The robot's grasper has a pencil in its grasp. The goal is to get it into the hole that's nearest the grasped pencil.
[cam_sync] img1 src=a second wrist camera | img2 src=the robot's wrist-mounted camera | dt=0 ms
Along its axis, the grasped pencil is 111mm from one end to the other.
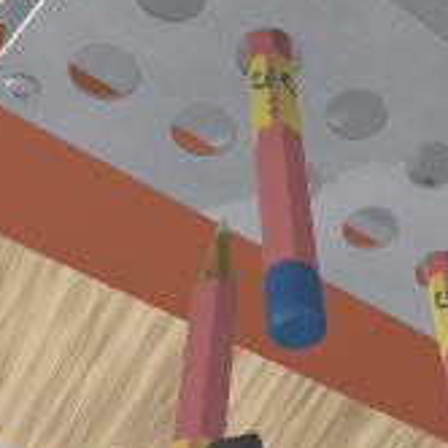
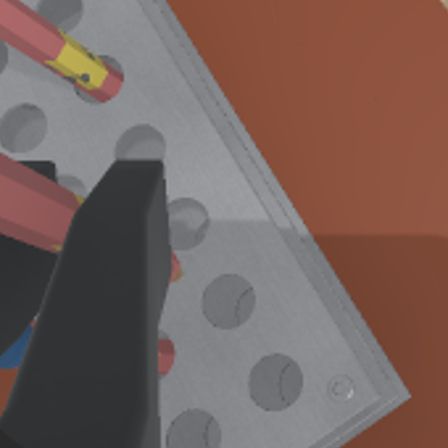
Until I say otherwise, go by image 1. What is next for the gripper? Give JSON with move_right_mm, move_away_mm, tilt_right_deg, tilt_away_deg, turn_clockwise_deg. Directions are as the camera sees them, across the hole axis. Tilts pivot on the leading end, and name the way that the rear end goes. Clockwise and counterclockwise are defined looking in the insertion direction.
{"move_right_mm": -2.7, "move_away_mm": -1.7, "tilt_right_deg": 5, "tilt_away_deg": -2, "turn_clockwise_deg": 0}
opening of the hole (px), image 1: [203, 130]
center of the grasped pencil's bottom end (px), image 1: [224, 220]
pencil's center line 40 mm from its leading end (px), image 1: [202, 408]
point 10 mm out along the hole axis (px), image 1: [204, 164]
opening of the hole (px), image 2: [228, 301]
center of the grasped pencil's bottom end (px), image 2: [181, 277]
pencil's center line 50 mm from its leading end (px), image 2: [100, 239]
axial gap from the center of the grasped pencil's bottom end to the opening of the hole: 22.7 mm
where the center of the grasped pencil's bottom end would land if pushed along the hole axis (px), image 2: [219, 288]
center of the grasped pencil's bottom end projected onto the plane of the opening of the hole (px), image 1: [220, 139]
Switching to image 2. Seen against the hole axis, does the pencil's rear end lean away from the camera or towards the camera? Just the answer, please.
towards
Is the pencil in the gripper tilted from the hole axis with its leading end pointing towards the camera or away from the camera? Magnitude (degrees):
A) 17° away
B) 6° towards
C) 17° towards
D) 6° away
D
